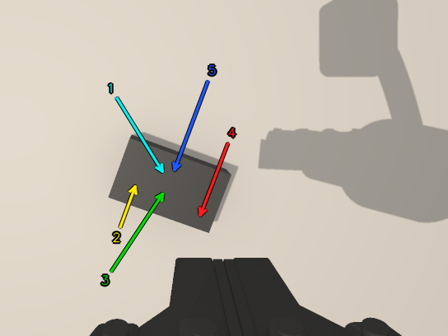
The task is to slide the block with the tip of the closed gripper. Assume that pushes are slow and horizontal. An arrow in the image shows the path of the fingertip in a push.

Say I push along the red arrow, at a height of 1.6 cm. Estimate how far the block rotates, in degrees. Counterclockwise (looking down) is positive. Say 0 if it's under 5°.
-54
